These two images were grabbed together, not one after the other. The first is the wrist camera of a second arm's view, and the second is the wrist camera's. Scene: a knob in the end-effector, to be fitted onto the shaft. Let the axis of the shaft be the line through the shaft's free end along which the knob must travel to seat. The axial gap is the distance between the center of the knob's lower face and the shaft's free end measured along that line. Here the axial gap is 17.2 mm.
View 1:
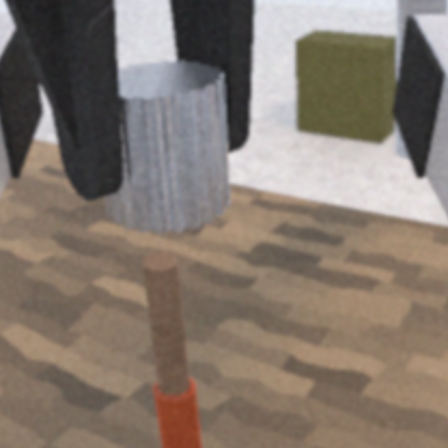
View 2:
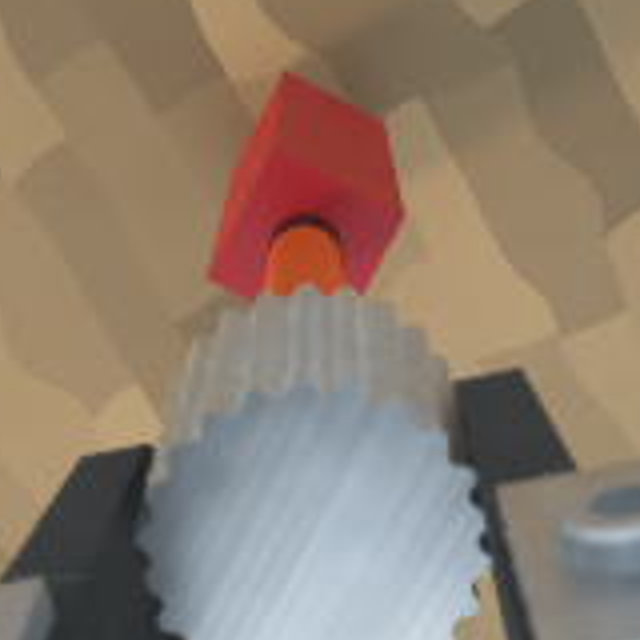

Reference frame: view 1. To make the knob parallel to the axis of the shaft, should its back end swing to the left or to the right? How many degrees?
0°

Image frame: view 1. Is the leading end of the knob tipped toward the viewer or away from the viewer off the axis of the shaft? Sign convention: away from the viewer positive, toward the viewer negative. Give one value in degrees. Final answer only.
0

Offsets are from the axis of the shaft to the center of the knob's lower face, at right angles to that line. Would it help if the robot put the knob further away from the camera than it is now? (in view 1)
Yes

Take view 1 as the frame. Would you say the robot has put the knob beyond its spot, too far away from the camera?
No

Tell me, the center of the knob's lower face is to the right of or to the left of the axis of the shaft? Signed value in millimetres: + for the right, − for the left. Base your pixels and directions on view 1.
2
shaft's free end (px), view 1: [159, 261]
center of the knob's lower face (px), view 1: [168, 203]
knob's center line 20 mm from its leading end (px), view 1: [157, 81]
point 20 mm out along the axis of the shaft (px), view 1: [149, 161]
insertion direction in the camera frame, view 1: [0.06, 0.96, 0.28]
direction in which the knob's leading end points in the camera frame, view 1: [0.06, 0.96, 0.28]
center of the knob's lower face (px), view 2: [314, 426]
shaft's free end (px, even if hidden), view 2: [296, 490]
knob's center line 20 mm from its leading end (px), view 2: [313, 547]
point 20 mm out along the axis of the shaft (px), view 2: [292, 600]
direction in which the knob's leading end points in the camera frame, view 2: [0.00, -0.37, 0.93]
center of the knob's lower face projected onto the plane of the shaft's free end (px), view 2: [315, 351]
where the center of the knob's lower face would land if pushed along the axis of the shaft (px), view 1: [176, 293]
